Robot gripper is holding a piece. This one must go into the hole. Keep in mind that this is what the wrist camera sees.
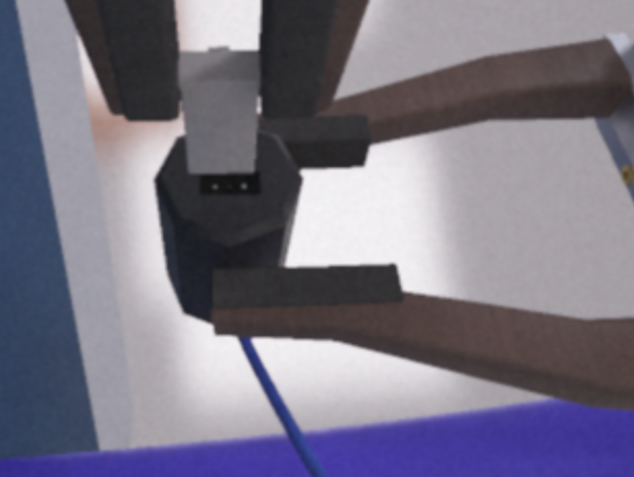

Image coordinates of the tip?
(220, 161)

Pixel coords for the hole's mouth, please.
(229, 182)

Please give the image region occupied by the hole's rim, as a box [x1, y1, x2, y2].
[198, 170, 261, 195]

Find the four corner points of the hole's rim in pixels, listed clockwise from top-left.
(199, 170), (259, 170), (261, 195), (198, 195)

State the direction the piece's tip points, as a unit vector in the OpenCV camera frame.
[0.02, 0.54, 0.84]

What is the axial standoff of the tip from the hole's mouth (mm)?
11 mm

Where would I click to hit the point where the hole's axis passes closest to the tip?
(231, 150)

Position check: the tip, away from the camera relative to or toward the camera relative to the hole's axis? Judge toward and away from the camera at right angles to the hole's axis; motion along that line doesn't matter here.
Toward

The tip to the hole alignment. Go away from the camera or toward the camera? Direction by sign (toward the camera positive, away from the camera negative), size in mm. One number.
-3

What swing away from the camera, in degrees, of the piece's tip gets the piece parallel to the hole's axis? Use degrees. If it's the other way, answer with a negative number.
-4

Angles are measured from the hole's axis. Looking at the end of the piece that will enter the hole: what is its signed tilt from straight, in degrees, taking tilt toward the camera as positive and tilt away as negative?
-4°

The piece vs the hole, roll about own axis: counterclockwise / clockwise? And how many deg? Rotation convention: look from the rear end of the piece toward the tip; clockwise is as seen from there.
0°

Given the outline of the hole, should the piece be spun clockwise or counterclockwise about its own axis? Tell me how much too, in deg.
0°

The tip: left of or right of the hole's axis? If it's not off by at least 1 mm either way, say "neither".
Left

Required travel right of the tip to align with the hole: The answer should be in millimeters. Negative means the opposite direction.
2

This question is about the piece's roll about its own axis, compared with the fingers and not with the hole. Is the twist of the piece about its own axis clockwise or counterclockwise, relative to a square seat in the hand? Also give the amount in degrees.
0°
